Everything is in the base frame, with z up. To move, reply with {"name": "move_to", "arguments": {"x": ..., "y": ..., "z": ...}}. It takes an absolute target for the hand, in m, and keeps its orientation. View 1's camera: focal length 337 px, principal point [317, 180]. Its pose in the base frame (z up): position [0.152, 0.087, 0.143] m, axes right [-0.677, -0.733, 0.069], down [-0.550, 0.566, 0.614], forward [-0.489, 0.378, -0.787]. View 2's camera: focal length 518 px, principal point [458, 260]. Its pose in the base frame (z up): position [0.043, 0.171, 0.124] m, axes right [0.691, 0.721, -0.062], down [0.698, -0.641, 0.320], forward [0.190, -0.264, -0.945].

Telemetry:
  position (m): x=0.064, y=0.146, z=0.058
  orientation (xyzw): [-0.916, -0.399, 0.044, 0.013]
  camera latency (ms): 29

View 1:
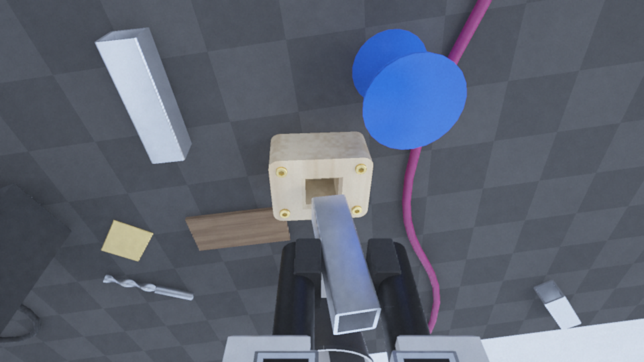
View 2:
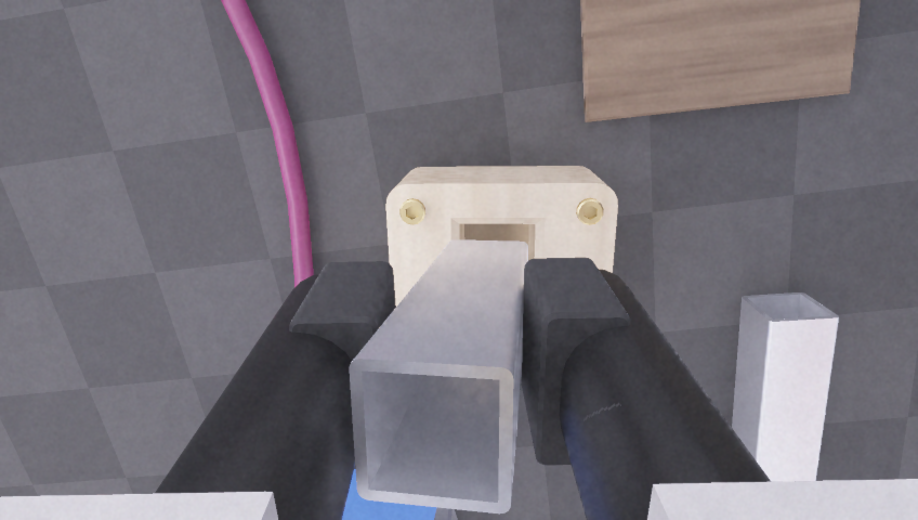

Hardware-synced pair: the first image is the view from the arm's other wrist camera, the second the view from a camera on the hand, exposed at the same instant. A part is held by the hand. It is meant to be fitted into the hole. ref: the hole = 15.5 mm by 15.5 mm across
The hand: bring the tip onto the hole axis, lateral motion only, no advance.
{"name": "move_to", "arguments": {"x": 0.065, "y": 0.147, "z": 0.058}}
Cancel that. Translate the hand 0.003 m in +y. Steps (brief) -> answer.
Now at x=0.064, y=0.146, z=0.058
Move by x=0.000, y=0.003, z=0.000
x: 0.064 + 0.000 = 0.064
y: 0.146 + 0.003 = 0.149
z: 0.058 + 0.000 = 0.058
Answer: {"name": "move_to", "arguments": {"x": 0.064, "y": 0.149, "z": 0.058}}
